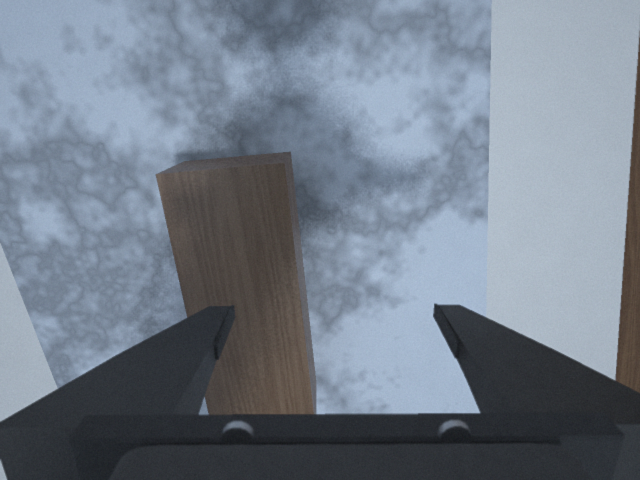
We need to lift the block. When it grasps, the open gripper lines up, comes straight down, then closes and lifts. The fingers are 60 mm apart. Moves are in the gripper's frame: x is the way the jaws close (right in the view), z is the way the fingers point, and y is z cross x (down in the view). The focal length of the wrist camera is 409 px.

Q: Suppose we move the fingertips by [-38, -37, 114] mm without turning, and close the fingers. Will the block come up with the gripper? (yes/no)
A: no
